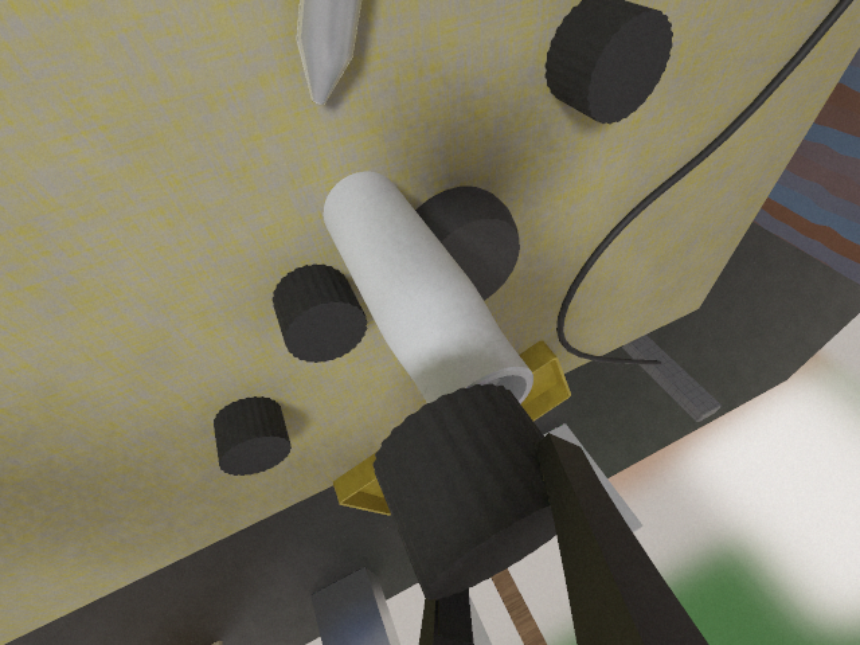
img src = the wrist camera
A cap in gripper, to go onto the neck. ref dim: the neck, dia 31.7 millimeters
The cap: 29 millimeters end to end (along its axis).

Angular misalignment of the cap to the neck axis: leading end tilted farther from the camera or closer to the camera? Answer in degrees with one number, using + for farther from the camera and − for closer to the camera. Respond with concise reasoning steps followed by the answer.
Leading end at (447, 437)
20 mm back along its center line: (488, 511)
If it were straight, that would be at (487, 512)
The difference has a component of 0.5 px closer to the camera
At about 1.12 px/mm, that's 0.5 / 1.12 = 0.4 mm
Its rear end leans asin(0.4 / 20) = 1° that way, so its leading end points farther from the camera
So: 1
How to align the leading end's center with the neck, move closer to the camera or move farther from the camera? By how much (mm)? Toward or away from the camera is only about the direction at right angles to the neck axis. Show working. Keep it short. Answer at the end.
Leading end at (447, 437), neck at (488, 404)
Gap along the axis ≈ 9.2 mm
Pushed straight on, it lands at (431, 408)
Its miss has a component of 26.3 px closer to the camera
Scale that way ≈ 1.58 px/mm
Offset = 26.3 / 1.58 = 16.6 mm
So: 16.6 mm farther
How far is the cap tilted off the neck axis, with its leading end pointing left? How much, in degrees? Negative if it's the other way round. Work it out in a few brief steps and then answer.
Leading end at (447, 437)
20 mm back along its center line: (488, 511)
If it were straight, that would be at (487, 512)
The difference has a component of 1.6 px right
At about 4.52 px/mm, that's 1.6 / 4.52 = 0.4 mm
Its rear end leans asin(0.4 / 20) = 1° that way, so its leading end points left
So: 1
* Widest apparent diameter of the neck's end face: 103 px
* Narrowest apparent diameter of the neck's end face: 43 px
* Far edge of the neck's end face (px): (496, 422)
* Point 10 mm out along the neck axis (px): (506, 432)
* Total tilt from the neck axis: 2°
